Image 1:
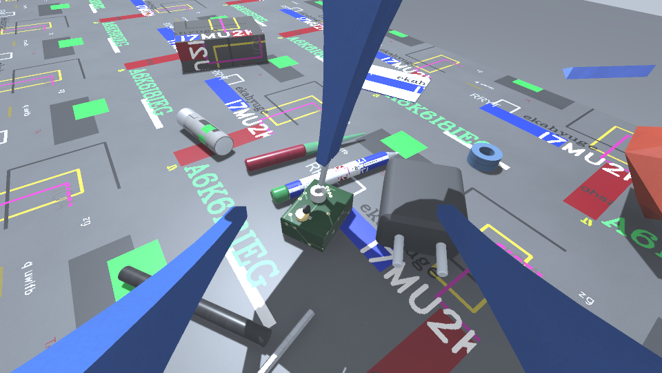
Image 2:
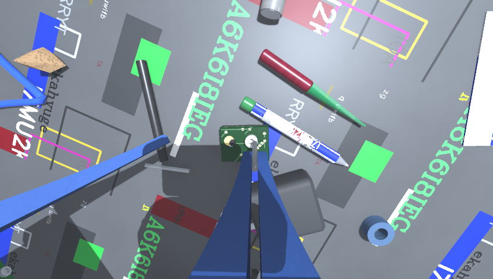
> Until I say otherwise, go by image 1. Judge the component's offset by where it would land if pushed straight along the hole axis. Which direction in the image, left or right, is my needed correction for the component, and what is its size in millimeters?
Left, 1.4 mm
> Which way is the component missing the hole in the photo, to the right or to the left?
It's missing it to the right.
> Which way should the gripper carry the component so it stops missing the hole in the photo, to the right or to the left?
It should carry it to the left.
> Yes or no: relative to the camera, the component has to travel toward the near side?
Yes
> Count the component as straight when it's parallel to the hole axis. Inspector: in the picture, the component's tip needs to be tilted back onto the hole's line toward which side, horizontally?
Right
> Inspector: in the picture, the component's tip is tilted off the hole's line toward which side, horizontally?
Left
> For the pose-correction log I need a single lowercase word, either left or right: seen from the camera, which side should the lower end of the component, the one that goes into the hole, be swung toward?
right
